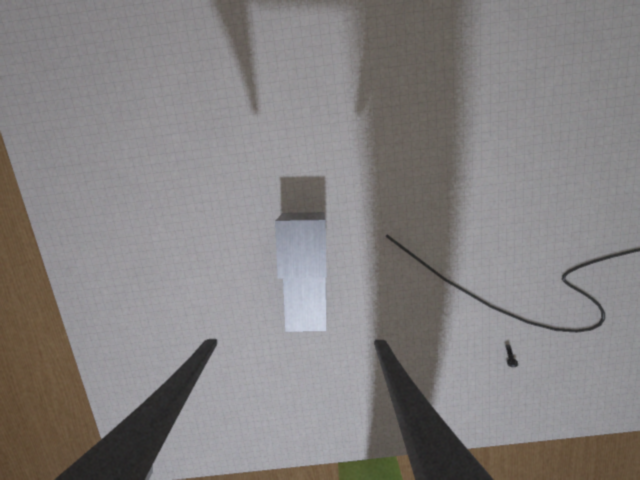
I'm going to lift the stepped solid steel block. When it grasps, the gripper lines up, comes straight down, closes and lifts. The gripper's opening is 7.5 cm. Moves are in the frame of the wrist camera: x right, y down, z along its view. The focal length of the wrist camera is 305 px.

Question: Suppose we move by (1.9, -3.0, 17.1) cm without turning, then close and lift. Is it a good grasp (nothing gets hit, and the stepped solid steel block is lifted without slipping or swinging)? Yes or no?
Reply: No
